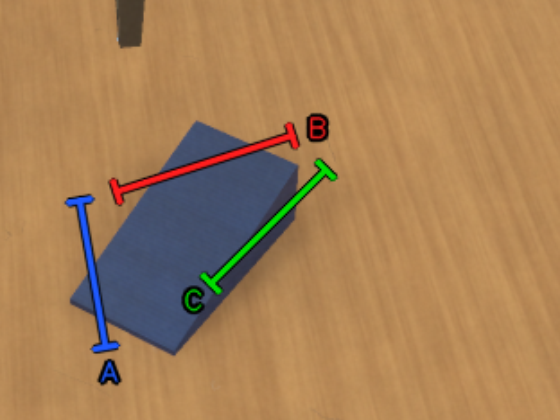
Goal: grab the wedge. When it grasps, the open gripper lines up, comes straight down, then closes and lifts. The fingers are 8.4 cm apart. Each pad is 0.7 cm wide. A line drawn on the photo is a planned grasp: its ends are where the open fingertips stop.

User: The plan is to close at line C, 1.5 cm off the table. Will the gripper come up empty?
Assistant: Yes.
